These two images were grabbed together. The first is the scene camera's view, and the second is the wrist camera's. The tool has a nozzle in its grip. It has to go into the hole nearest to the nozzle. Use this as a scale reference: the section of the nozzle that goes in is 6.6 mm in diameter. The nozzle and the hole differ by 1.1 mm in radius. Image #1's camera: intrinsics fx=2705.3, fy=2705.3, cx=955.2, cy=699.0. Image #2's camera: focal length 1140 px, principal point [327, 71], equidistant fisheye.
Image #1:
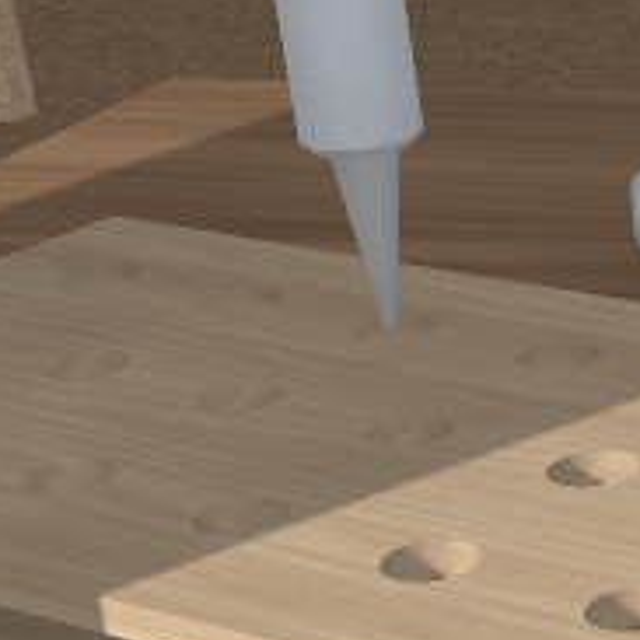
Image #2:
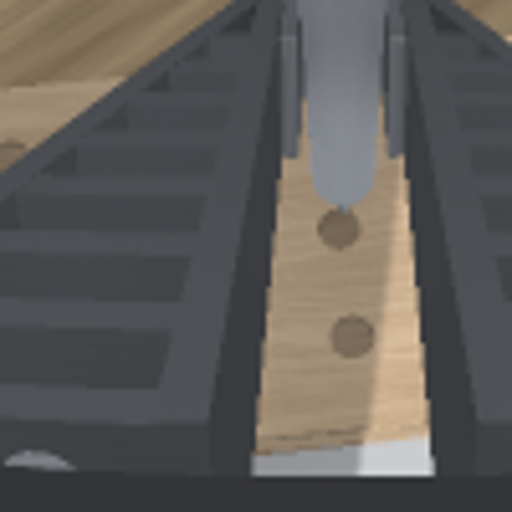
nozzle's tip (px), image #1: [391, 324]
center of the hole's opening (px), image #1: [410, 431]
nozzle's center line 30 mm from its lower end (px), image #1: [341, 9]
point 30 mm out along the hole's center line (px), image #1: [363, 129]
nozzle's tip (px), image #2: [342, 213]
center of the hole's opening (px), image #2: [339, 229]
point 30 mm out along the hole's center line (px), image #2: [338, 172]
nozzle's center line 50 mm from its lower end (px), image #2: [342, 98]
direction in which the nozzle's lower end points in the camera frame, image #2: [0.01, 0.46, 0.89]
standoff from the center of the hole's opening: 0.0113 m
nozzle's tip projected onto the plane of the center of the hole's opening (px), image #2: [342, 232]
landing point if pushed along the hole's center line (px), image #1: [409, 435]
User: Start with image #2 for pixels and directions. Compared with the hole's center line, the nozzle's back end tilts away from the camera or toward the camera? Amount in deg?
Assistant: 0 degrees
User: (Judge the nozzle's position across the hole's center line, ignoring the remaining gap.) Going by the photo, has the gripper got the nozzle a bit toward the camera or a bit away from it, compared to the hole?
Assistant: A bit toward the camera, 0.8 mm.
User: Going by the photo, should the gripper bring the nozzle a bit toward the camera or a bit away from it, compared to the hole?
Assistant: A bit away from the camera, 0.8 mm.
